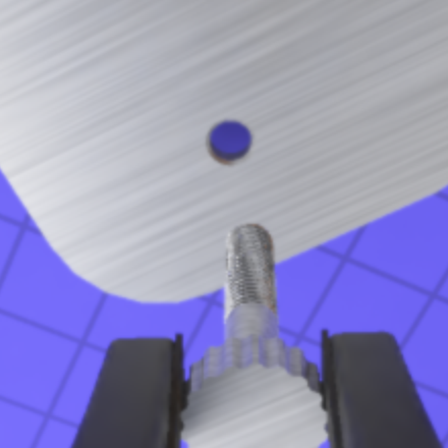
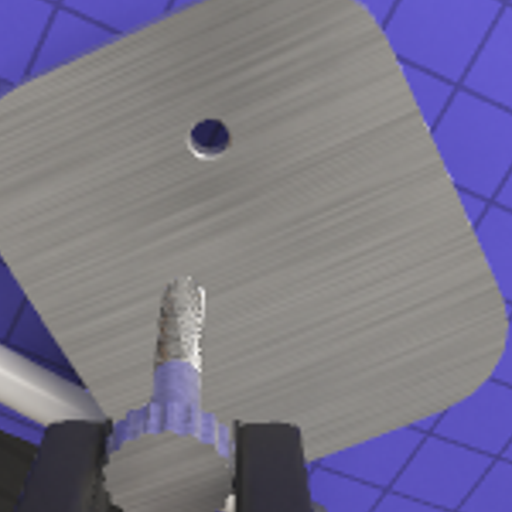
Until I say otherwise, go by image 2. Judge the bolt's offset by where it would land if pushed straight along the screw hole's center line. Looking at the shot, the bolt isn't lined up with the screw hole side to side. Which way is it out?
Left
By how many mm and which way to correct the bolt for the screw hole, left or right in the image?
1.8 mm right
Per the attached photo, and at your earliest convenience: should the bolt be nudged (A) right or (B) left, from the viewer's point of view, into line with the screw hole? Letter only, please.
A
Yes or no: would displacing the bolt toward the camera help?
Yes
